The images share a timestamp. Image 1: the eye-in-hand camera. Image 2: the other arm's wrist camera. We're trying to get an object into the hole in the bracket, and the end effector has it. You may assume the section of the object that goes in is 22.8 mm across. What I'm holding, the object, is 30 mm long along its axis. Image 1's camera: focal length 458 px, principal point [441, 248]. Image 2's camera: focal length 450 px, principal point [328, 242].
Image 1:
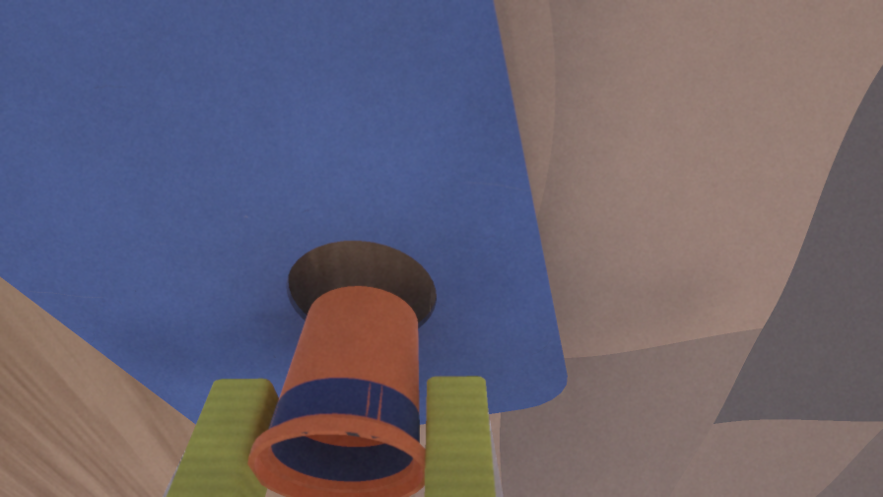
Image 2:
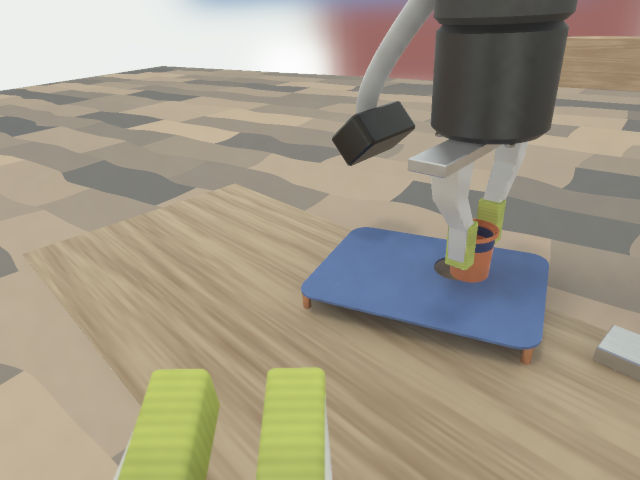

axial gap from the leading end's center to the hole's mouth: 0 mm
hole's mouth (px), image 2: [457, 268]
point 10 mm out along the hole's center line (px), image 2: [458, 254]
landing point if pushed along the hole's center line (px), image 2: [468, 272]
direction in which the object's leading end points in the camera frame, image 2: [0.05, 0.88, 0.47]
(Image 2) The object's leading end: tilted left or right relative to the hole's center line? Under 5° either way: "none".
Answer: none
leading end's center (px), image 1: [363, 323]
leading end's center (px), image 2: [468, 272]
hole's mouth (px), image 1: [362, 296]
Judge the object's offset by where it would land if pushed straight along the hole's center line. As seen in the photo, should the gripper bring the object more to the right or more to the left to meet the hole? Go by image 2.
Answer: It should bring it more to the left.
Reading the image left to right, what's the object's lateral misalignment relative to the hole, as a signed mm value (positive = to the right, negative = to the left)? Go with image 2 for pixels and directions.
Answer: +7 mm
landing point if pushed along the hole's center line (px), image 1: [363, 323]
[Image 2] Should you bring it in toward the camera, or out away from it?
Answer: Out away from it
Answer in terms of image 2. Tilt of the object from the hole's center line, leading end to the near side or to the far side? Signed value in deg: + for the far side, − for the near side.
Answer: 0
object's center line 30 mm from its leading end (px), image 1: [340, 471]
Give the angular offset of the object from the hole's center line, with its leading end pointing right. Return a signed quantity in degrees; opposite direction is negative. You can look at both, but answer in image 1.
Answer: 0
